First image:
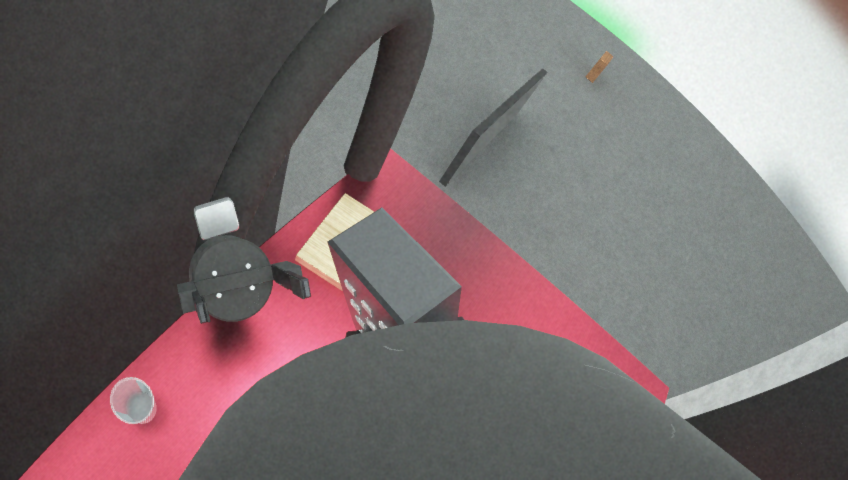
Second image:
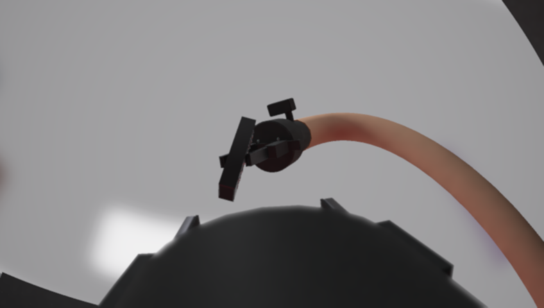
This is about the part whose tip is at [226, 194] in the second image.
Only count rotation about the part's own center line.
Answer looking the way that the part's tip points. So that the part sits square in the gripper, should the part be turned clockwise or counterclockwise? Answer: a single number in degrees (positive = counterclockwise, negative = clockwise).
-31.5
